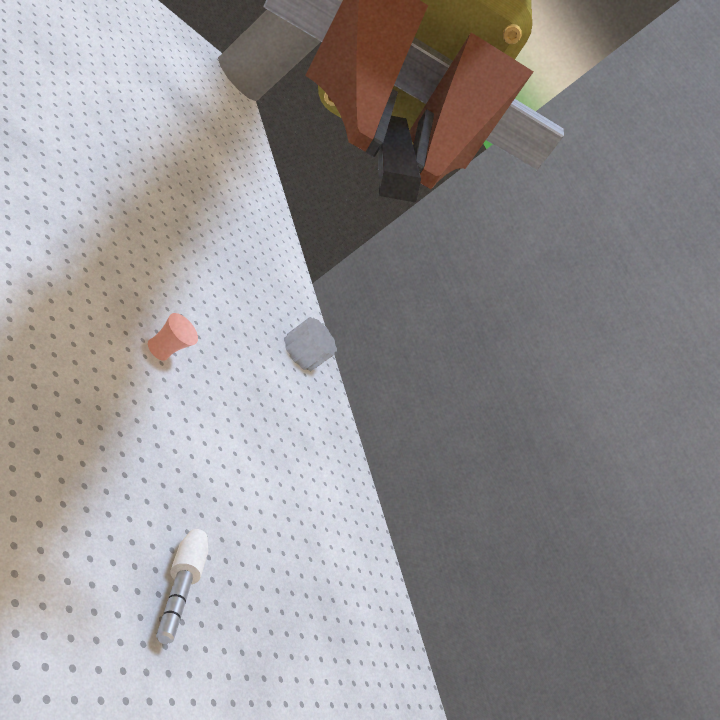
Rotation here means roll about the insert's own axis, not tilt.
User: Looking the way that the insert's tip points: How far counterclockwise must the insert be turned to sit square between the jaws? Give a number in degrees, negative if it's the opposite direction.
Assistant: +19

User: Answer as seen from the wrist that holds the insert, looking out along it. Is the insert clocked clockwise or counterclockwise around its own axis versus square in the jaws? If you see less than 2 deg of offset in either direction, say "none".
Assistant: clockwise

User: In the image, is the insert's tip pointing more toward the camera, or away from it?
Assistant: toward

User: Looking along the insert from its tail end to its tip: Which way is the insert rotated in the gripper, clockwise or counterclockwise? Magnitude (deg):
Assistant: clockwise, 19 deg
